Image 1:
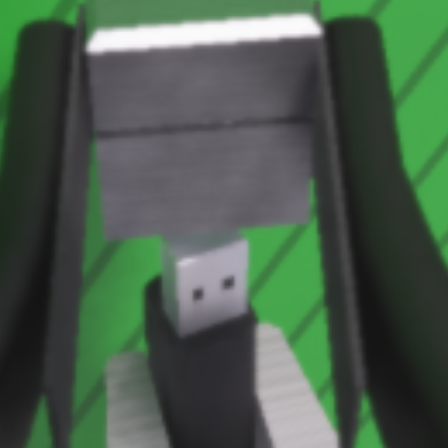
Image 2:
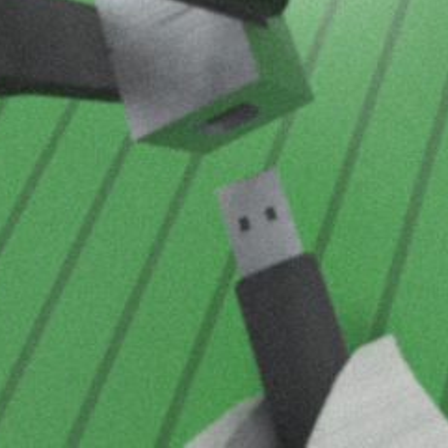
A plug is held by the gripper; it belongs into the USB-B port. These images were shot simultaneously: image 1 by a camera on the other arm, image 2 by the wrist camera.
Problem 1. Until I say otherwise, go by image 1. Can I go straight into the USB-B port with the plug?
Not yet. Twist the plug 19° counterclockwise, as seen from its back end. Then guide it straight in.
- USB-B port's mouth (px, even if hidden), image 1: [196, 163]
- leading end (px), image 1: [197, 228]
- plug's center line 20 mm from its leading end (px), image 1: [200, 347]
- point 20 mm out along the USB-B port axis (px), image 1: [199, 294]
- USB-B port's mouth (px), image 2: [230, 119]
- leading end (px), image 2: [249, 182]
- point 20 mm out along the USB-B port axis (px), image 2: [273, 259]
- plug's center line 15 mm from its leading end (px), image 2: [283, 293]
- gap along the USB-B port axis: 9.4 mm
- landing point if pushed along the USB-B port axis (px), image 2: [229, 119]
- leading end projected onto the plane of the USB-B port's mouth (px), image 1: [196, 164]
